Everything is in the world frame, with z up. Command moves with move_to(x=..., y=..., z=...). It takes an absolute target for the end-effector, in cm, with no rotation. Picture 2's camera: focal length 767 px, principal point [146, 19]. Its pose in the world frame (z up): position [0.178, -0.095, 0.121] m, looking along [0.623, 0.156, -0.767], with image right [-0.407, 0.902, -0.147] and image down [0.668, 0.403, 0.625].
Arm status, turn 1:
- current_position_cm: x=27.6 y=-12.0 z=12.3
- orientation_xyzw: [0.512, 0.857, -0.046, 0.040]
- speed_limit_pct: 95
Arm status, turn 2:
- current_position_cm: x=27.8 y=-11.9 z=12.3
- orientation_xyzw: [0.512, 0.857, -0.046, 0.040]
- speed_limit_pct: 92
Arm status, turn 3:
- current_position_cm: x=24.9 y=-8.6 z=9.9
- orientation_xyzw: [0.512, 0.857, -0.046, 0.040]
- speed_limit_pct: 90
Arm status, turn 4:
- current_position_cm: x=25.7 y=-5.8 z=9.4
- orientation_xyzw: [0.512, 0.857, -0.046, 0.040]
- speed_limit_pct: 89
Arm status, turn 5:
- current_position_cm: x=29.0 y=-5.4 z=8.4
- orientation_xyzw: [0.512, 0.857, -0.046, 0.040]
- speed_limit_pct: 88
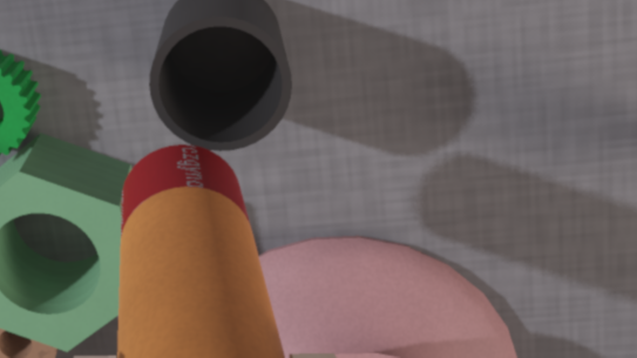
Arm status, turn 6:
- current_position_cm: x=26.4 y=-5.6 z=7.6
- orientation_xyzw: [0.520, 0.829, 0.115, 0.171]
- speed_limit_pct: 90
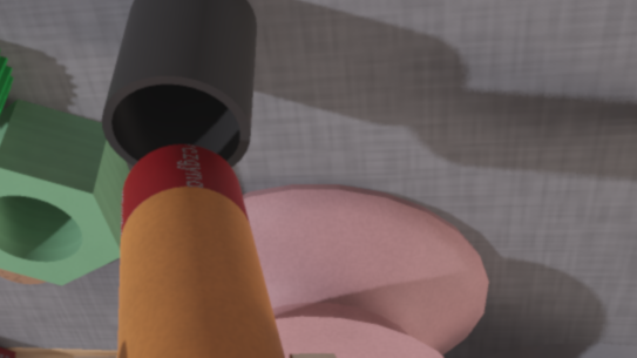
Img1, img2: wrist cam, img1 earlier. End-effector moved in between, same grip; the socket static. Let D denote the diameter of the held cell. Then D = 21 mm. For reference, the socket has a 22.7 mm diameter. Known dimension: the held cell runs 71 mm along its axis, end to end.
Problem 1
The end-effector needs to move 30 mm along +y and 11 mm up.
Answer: move_to(x=26.4, y=-2.6, z=8.7)
